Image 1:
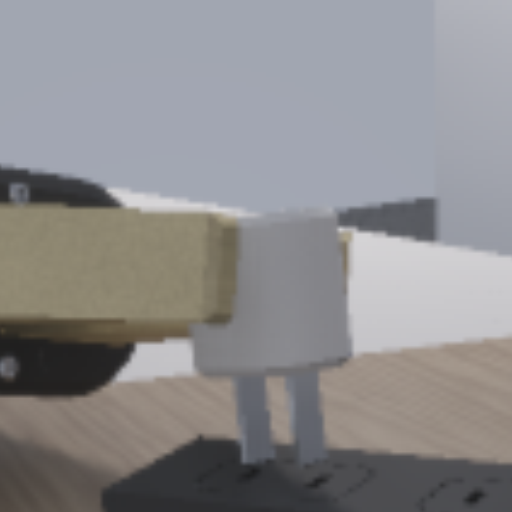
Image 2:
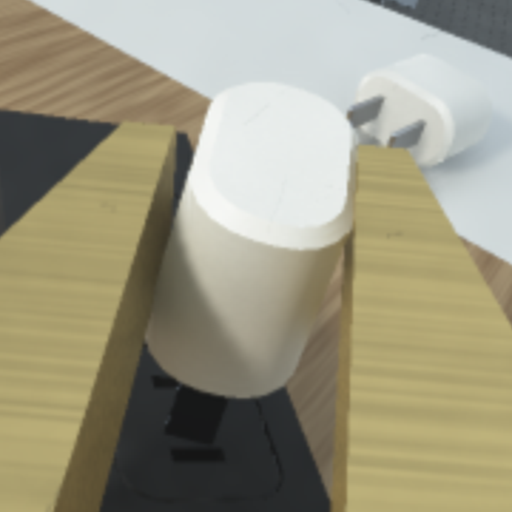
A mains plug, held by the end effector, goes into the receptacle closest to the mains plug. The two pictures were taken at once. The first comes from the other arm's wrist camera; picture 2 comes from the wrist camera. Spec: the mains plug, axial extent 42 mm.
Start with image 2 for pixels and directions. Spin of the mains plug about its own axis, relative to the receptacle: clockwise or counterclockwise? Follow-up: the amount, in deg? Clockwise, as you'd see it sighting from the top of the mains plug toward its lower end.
21° clockwise
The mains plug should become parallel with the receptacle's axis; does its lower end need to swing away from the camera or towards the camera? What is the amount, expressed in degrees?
9° towards
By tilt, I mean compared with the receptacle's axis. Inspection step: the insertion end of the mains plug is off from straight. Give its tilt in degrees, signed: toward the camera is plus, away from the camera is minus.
-9°
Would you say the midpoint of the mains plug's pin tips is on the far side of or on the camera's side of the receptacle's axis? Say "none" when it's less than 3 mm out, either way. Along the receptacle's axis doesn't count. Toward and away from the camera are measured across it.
none
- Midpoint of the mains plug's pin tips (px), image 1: (285, 463)
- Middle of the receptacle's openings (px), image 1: (283, 478)
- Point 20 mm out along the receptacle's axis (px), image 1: (280, 363)
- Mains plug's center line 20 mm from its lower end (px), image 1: (271, 346)
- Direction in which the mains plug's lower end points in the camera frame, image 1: [0.12, 0.99, 0.09]
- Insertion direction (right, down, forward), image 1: [0.04, 0.97, 0.23]
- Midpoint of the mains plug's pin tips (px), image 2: (196, 397)
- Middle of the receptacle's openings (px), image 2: (187, 417)
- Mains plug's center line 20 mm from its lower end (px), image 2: (235, 287)
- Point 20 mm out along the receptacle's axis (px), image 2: (234, 293)
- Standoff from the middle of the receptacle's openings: 2.8 mm
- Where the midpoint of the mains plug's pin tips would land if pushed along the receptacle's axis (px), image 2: (190, 414)
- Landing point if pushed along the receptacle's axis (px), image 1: (285, 479)
